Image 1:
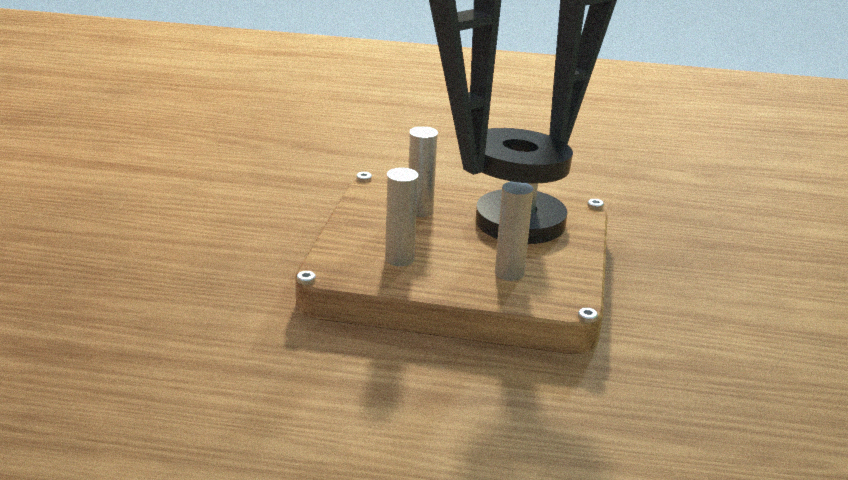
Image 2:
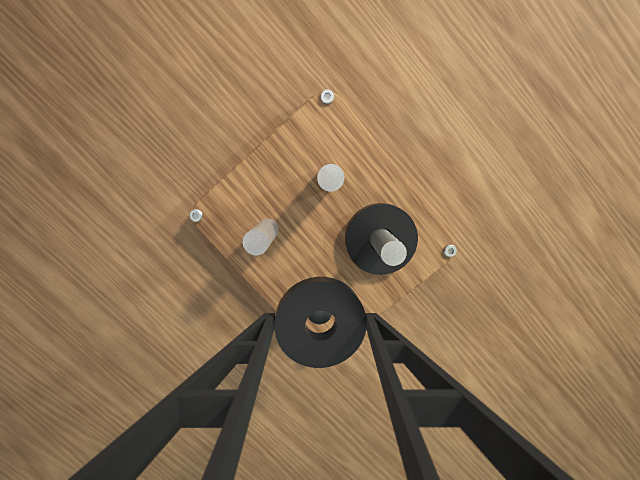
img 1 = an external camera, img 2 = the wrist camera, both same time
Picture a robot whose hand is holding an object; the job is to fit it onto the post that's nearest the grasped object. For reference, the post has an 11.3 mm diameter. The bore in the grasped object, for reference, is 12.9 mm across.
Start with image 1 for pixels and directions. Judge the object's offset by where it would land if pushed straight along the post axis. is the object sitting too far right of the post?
no

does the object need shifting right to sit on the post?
yes

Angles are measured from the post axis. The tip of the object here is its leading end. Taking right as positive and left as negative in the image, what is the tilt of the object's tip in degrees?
-3°

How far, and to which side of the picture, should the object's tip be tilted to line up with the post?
3° to the right

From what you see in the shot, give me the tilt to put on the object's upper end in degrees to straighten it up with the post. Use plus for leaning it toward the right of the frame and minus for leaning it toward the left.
-3°

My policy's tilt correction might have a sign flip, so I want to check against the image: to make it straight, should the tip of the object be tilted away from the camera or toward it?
The tip should be tilted away from the camera.

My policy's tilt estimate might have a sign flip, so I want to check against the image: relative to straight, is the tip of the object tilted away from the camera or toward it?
The tip is tilted toward the camera.

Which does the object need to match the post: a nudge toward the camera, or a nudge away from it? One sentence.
It needs a nudge toward the camera.
